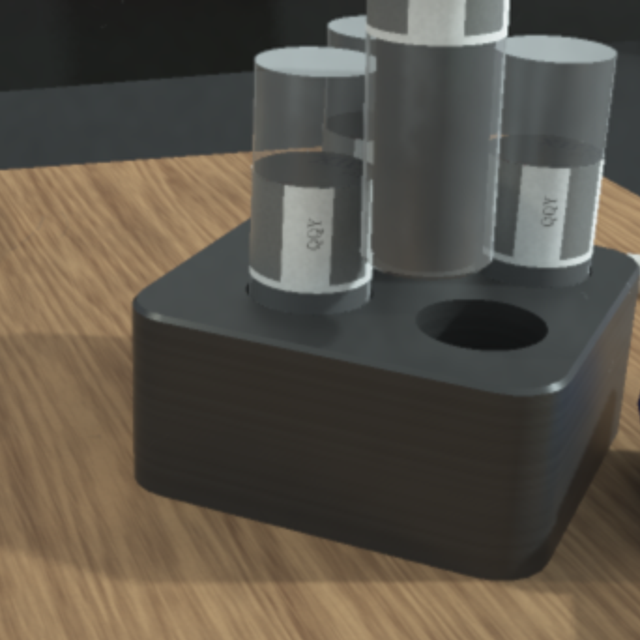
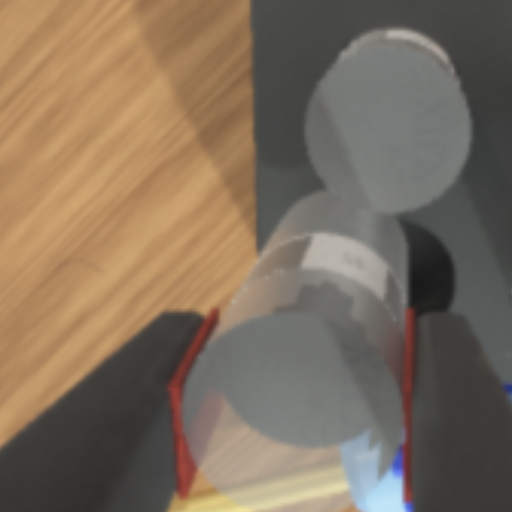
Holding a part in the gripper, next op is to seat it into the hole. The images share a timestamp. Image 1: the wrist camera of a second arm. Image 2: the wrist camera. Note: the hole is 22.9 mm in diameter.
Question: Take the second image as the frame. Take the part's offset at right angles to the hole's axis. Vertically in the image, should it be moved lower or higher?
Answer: Lower
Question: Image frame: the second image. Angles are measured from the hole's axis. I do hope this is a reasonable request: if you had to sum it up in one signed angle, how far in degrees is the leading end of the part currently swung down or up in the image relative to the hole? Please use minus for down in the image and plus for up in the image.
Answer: -2°
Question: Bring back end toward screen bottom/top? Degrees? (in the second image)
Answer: Toward screen bottom, 2°
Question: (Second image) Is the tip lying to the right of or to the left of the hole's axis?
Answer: Left
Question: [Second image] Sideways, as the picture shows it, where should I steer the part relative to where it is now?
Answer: Further right
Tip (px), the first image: [426, 259]
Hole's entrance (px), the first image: [481, 324]
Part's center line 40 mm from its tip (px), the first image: [437, 16]
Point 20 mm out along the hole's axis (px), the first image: [492, 213]
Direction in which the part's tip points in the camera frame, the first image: [-0.01, 0.92, 0.40]
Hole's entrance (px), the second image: [391, 281]
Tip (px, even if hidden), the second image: [340, 253]
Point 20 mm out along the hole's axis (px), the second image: [388, 315]
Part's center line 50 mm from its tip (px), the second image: [314, 343]
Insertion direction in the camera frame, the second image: [0.01, -0.33, 0.94]
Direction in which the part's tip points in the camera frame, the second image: [0.01, -0.30, 0.95]
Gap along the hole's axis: 13.0 mm
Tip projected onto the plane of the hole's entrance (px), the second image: [345, 235]
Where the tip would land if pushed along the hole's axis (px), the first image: [420, 331]
